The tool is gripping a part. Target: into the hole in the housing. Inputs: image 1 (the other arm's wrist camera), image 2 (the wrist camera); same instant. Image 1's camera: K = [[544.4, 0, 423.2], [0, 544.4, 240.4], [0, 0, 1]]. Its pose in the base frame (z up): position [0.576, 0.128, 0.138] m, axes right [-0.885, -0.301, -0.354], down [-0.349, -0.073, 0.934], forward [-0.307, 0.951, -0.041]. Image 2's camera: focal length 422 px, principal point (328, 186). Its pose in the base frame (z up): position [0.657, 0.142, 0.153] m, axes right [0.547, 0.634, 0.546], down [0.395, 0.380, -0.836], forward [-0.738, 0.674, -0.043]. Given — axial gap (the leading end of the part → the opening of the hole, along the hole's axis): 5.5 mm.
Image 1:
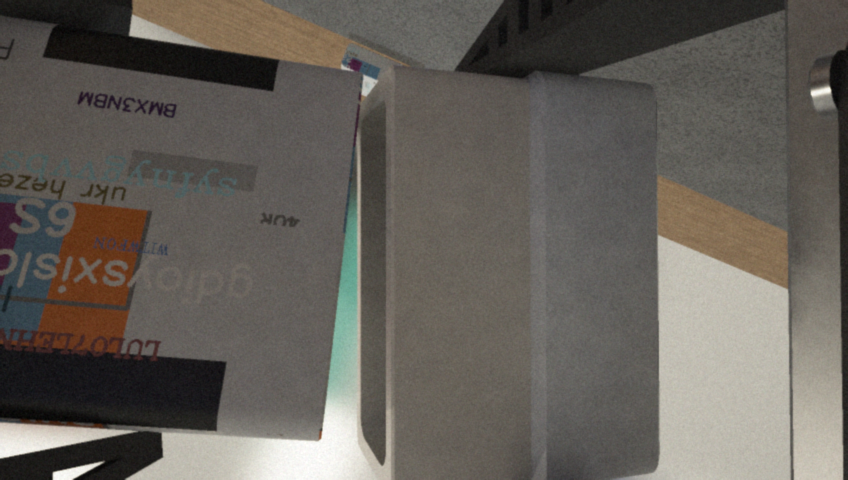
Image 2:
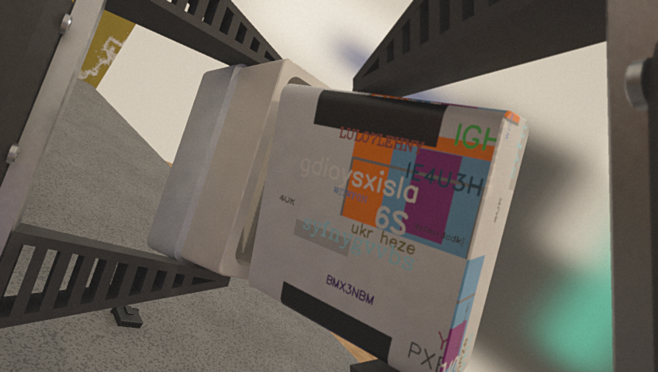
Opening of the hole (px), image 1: (372, 278)
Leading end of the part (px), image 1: (343, 250)
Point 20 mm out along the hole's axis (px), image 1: (250, 280)
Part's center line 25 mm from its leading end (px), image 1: (184, 233)
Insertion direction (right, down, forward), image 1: [0.95, 0.00, 0.31]
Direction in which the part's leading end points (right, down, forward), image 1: [0.98, 0.11, 0.14]
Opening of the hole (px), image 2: (287, 175)
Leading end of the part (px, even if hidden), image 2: (287, 188)
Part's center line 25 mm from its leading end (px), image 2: (355, 211)
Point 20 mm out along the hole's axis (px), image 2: (333, 179)
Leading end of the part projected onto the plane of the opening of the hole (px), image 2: (275, 187)
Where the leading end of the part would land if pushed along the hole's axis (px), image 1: (376, 250)

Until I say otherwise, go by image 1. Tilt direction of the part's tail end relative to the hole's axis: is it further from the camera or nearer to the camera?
Further

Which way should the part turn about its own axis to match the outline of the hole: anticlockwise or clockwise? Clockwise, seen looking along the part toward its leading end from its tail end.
Clockwise

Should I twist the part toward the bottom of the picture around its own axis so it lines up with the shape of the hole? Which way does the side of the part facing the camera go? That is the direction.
Yes

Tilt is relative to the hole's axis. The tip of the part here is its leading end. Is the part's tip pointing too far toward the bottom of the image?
Yes

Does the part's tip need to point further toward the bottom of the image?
No

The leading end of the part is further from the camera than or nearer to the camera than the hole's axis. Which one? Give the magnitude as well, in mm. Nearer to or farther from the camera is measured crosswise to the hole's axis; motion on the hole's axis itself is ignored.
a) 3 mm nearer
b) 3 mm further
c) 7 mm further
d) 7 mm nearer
a

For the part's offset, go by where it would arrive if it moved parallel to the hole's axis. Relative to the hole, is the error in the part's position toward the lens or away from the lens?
Toward the lens

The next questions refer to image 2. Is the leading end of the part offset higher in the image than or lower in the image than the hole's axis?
Lower

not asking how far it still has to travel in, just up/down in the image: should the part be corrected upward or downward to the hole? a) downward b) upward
b

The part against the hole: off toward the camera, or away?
toward the camera
